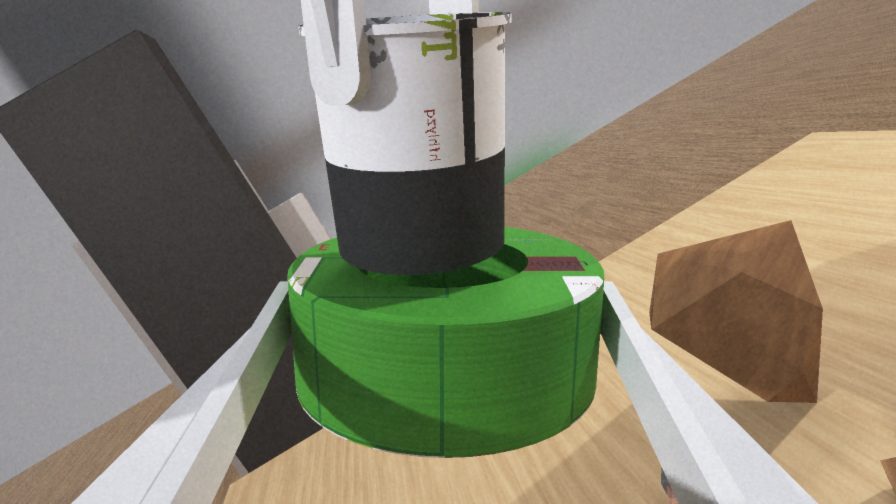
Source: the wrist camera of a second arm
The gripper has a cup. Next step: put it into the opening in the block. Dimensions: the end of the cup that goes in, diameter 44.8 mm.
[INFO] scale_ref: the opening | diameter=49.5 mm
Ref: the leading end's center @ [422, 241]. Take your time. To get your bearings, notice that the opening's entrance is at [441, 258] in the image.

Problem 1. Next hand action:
Tilt the cup's tail end 3° to the right and 5° further from the camera, pivoting on its leading end. Move the cup 5.5 mm to the right and 8.4 mm further from the camera. Then slide it straight in.
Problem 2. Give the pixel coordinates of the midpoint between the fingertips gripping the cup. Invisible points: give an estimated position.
[408, 99]
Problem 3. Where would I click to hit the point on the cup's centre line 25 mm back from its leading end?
[415, 150]
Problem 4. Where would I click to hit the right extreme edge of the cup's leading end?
[504, 236]
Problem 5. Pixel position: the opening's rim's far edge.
[440, 236]
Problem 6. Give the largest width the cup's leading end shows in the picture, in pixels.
166
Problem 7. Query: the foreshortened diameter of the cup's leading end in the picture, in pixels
59
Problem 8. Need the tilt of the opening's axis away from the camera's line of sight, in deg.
73
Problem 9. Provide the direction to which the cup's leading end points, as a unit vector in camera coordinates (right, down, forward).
[0.05, 0.93, 0.37]
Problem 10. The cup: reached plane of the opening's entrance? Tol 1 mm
no
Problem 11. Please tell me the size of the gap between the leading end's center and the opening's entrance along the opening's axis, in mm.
7.6
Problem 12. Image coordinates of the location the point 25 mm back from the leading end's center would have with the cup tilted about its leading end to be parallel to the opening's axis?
[420, 148]
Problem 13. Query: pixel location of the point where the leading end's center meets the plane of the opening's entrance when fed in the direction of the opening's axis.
[422, 267]
